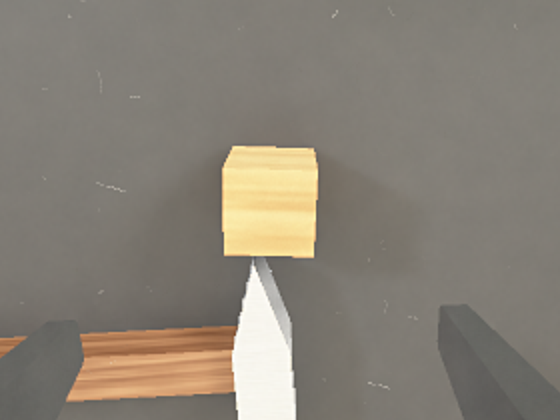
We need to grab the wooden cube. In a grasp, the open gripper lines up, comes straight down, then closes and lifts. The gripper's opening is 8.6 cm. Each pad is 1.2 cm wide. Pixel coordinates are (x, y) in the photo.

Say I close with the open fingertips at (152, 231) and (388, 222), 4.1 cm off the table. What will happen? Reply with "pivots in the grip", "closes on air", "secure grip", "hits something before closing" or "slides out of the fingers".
closes on air
